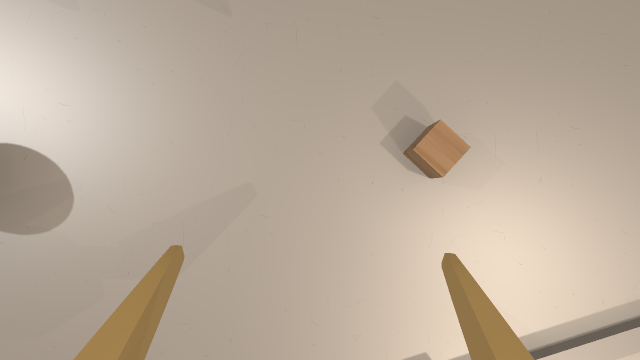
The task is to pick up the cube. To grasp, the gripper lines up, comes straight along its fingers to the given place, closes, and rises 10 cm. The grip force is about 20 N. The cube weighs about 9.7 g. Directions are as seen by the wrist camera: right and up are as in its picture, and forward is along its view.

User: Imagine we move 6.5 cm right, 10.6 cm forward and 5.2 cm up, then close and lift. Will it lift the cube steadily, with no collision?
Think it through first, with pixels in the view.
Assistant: Open fingertips: (345, 138) and (484, 142)
Their height above the table: 0.9 cm
Way in: clear.
The fingers overlap it by 2.2 cm from their tips.
Width at the pads: 3.5 cm
Once gripped, the pads press on it head-on.
Weight: about 9.7 g
Center of mass: (434, 150)
The pads can hold that.
Answer: Yes.

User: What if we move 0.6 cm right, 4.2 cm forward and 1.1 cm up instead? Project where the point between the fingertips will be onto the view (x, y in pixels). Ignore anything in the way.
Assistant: (327, 212)

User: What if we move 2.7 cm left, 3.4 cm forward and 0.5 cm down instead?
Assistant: (255, 250)

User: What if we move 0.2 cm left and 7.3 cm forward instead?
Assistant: (311, 226)

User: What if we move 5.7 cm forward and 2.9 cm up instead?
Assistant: (315, 175)

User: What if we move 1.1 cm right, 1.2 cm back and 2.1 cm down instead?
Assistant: (346, 329)

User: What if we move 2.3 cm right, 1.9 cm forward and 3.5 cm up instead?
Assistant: (371, 160)

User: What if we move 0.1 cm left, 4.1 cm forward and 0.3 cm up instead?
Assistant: (314, 228)

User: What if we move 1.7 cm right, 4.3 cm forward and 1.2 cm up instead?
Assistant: (350, 210)
